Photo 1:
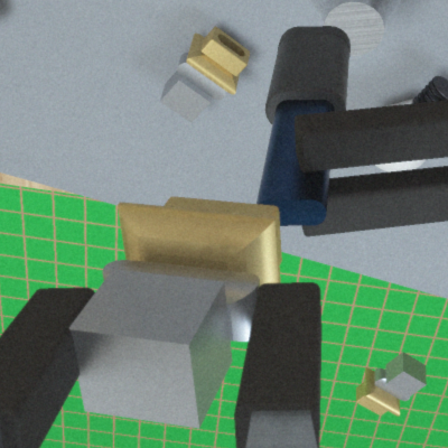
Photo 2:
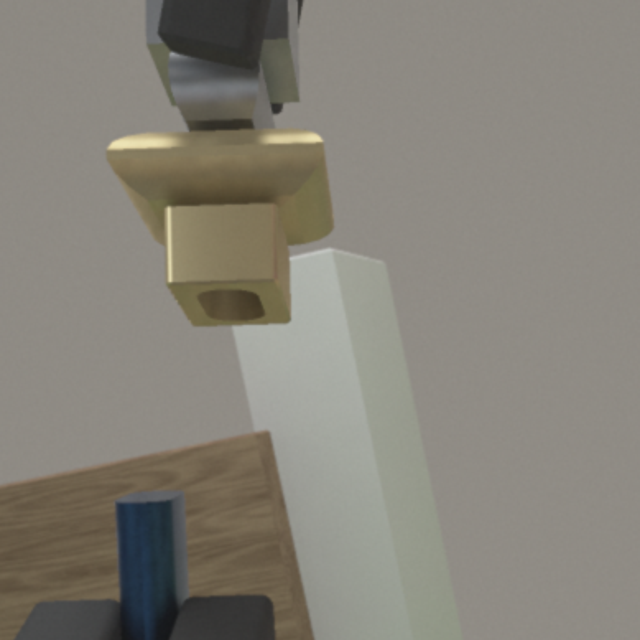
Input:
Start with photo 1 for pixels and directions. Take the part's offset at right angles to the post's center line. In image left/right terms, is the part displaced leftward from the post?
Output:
Yes

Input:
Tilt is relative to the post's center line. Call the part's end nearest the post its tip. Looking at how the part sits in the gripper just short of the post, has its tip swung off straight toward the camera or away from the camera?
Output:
Its tip has swung 2° toward the camera.

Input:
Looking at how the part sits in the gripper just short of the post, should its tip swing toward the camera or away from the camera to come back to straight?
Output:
Its tip should swing 2° away from the camera.

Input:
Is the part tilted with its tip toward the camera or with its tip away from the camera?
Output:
It's tilted 2° with its tip toward the camera.

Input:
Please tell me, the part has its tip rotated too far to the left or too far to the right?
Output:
Too far to the right.

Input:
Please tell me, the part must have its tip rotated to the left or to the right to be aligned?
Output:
To the left.

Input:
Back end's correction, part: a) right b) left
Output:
a

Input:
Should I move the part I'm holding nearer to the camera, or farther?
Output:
I should move it farther.

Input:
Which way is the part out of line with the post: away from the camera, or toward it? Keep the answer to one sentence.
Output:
It is out of line toward the camera.
